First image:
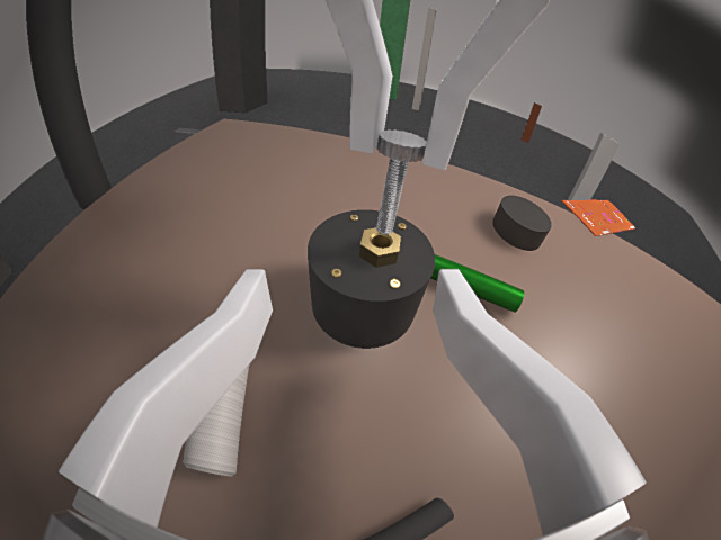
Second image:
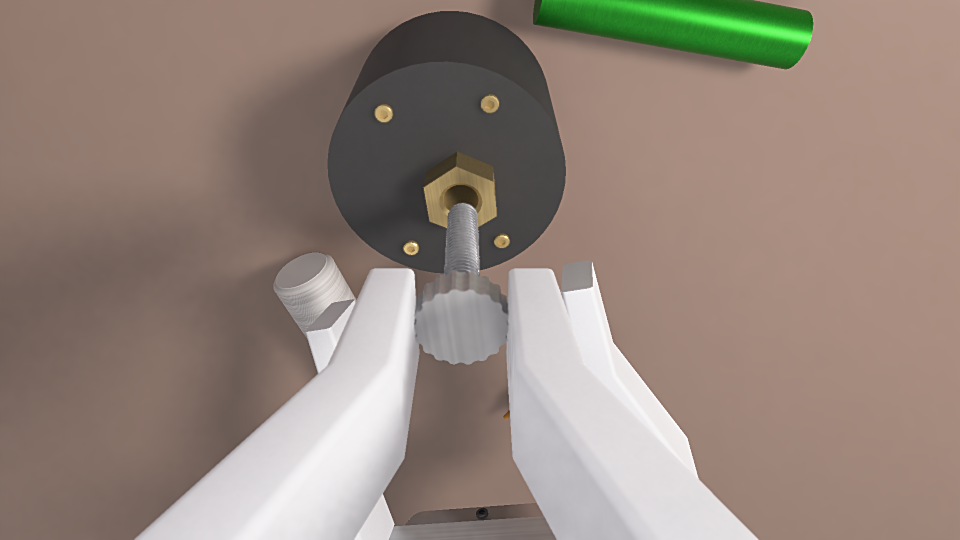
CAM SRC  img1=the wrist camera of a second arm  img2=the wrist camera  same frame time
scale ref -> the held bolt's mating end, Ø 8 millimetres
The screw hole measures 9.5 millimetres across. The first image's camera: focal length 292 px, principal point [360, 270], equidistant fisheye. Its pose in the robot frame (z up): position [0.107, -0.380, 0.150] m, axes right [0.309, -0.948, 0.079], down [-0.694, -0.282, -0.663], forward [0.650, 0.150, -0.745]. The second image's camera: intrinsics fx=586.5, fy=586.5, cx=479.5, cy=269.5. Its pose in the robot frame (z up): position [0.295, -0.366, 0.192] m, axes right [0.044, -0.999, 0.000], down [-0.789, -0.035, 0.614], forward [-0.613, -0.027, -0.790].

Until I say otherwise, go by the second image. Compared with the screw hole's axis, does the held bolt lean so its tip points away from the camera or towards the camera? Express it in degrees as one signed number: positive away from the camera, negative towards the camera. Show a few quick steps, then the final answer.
If it were straight, the held bolt would be seen about 33° from end-on
It's seen about 29° from end-on
Its tail end leans 33 - 29 = 4° towards the camera, so its tip points away from the camera
Answer: 4
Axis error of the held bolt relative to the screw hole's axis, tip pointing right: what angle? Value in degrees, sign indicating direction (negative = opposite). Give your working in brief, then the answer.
Tip at [462, 215]
30 mm back along its center line: [462, 282]
If it were straight, that would be at [459, 289]
The difference has a component of 2.4 px right
At about 4.57 px/mm, that's 2.4 / 4.57 = 0.5 mm
Its tail end leans asin(0.5 / 30) = 1° that way, so its tip points left
Answer: -1
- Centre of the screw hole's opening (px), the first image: [381, 240]
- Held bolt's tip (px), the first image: [384, 229]
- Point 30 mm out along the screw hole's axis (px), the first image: [390, 187]
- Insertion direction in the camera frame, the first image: [-0.08, 0.66, 0.74]
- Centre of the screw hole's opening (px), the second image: [460, 202]
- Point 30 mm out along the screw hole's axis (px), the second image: [457, 270]
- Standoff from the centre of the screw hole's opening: 6.8 mm
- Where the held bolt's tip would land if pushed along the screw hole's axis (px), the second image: [463, 202]
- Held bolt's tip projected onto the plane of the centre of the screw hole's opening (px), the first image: [382, 240]
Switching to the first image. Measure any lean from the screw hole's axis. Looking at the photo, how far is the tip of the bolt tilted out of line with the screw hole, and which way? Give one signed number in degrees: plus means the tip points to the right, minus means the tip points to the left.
-2°
